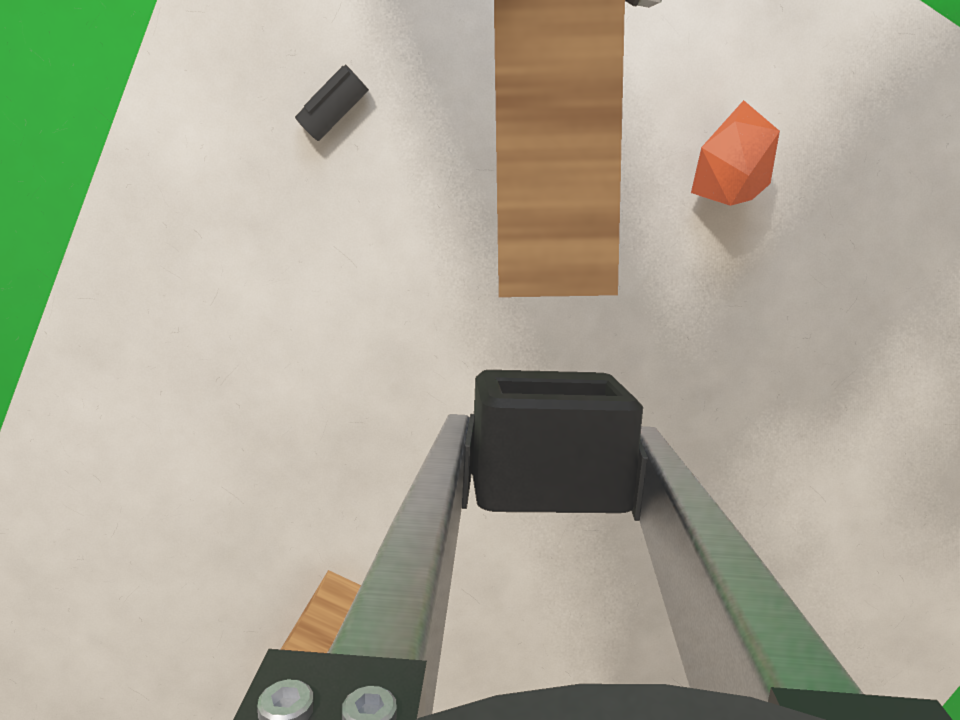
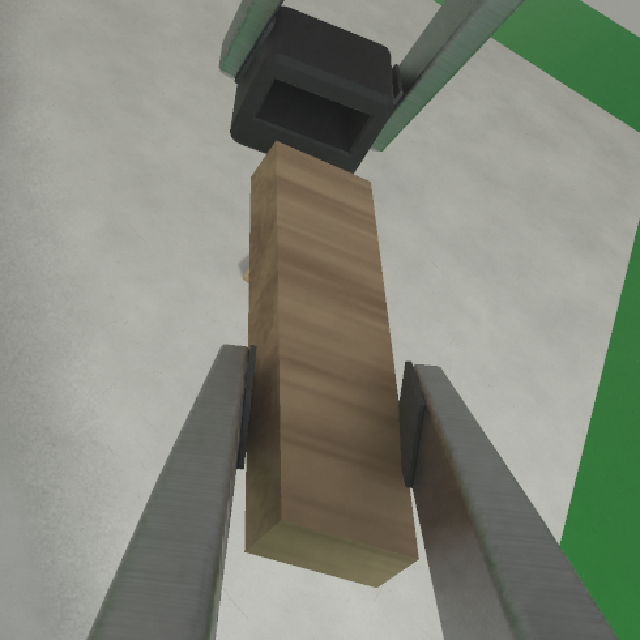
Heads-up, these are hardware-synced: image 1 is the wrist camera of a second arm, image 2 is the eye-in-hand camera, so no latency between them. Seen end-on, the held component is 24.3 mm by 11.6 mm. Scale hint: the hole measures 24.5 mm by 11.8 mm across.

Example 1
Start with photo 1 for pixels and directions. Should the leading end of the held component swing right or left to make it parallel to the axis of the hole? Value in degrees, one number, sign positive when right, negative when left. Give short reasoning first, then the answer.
Leading end at (556, 292)
50 mm back along its center line: (556, 37)
If it were straight, that would be at (573, 38)
The difference has a component of 16.7 px left
At about 5.14 px/mm, that's 16.7 / 5.14 = 3.2 mm
Its rear end leans asin(3.2 / 50) = 4° that way, so its leading end points right
=> -4

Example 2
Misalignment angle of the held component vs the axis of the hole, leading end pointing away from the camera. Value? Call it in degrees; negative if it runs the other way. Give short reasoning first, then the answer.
If it were straight, the held component would be seen about 83° from end-on
It's seen about 82° from end-on
Its rear end leans 83 - 82 = 1° closer to the camera, so its leading end points farther from the camera
=> +1

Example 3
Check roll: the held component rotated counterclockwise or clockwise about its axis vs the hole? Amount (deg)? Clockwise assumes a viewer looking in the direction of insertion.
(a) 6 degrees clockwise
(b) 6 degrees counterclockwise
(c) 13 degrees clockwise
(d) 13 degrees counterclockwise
a

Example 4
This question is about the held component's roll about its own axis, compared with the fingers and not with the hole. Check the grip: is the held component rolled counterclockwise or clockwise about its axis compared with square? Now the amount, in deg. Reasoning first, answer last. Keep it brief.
Across its leading end, its midline runs from (498, 293) to (613, 291)
Square in the fingers, that would run from (504, 296) to (604, 288)
So it's rolled about 25° clockwise
=> 25 degrees clockwise

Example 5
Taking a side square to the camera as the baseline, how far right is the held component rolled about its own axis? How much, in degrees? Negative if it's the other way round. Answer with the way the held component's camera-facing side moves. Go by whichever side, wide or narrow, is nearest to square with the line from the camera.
+4

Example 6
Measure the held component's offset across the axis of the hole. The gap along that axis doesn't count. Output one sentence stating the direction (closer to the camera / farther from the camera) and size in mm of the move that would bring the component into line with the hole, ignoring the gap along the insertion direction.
Move it 2.1 mm closer to the camera.

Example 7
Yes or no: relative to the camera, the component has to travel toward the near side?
Yes

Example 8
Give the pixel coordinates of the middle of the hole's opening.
(557, 386)

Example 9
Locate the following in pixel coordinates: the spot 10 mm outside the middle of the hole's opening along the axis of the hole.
(560, 340)

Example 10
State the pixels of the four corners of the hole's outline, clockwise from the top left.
(497, 378), (606, 380), (620, 395), (503, 392)

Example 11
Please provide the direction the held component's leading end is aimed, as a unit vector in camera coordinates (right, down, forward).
[0.02, 0.97, 0.23]

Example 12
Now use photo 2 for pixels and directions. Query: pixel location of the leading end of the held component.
(310, 179)

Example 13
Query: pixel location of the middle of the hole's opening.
(312, 118)

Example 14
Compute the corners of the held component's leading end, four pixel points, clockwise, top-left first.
(275, 140), (370, 181), (343, 215), (250, 177)

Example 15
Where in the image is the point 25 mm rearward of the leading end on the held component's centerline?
(315, 258)

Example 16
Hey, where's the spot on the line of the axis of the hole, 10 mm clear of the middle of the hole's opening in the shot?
(311, 143)

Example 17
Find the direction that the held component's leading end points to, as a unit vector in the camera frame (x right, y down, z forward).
[0.03, -0.72, 0.70]

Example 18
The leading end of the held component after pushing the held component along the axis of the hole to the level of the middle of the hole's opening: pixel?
(313, 127)

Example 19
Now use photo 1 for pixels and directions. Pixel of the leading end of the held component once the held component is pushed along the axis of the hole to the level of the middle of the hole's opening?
(549, 383)
